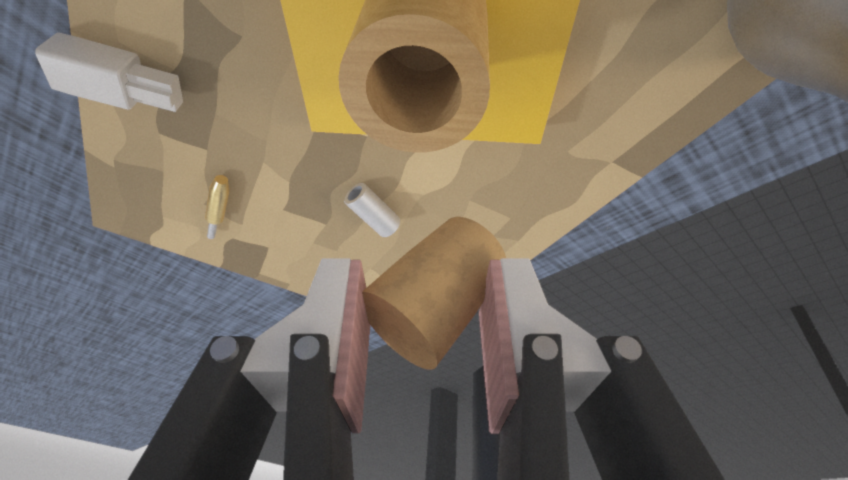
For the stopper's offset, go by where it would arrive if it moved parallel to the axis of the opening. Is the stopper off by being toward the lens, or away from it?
Away from the lens, 30.2 mm.
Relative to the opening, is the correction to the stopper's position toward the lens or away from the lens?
Toward the lens
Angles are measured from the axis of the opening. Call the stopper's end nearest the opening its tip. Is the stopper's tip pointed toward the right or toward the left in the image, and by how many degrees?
Toward the right, 35°
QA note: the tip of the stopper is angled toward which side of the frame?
Right
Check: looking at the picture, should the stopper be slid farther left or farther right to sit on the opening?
Farther left
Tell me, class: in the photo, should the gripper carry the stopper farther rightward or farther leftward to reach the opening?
It should carry it farther leftward.
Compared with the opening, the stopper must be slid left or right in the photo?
Left
